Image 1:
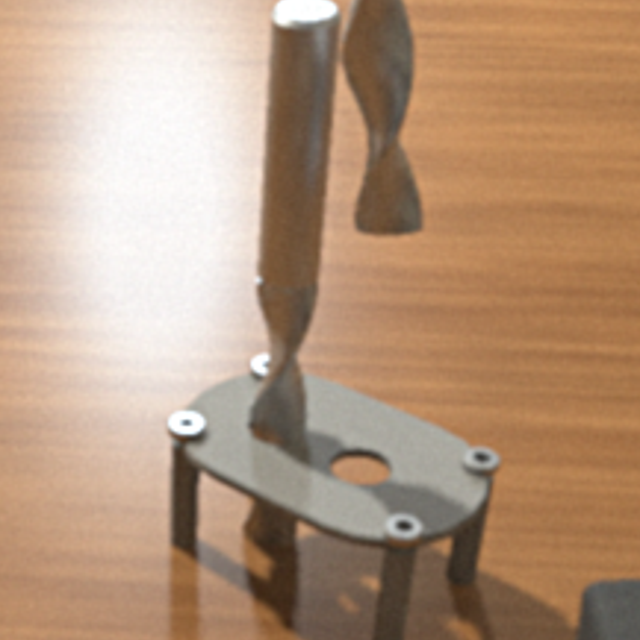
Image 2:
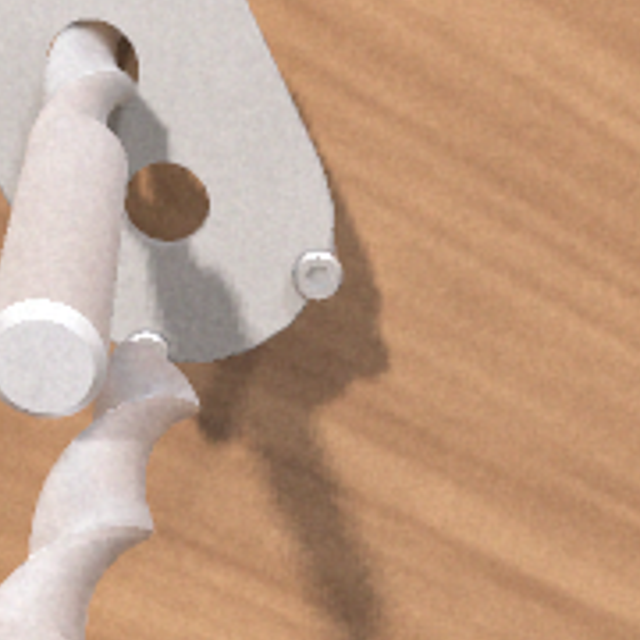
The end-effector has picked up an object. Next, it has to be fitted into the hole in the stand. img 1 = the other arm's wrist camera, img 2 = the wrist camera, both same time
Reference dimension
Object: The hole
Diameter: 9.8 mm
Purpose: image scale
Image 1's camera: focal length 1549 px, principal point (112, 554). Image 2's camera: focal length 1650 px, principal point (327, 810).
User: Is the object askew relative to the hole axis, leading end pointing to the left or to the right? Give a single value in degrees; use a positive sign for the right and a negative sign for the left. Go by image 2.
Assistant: 9
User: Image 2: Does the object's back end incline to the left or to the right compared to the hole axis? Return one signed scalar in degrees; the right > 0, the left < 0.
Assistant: -9
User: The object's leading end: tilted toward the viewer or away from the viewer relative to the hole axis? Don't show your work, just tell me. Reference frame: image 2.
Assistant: away
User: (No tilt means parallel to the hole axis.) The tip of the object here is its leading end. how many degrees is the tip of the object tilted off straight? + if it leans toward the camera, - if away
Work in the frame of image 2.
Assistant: -3°
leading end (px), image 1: (389, 228)
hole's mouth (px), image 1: (361, 466)
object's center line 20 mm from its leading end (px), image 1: (380, 95)
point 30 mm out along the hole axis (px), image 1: (380, 302)
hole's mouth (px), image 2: (166, 205)
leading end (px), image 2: (157, 378)
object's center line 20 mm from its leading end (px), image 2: (115, 473)
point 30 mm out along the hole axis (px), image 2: (160, 322)
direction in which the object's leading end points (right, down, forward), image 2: [0.10, -0.61, 0.79]
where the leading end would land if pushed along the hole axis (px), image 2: (166, 205)
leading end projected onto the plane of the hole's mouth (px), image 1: (361, 466)
